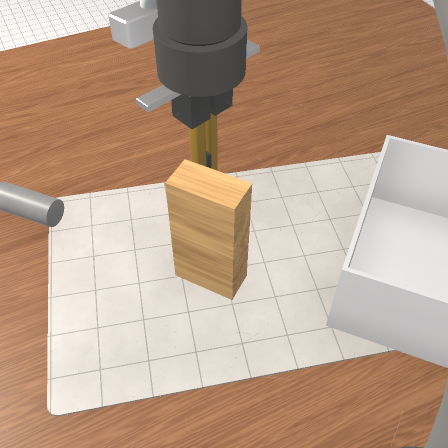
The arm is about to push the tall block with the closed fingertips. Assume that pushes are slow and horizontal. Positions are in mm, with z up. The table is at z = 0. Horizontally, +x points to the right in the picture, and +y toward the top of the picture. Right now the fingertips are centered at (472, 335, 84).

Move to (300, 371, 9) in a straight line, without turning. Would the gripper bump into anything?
Yes.
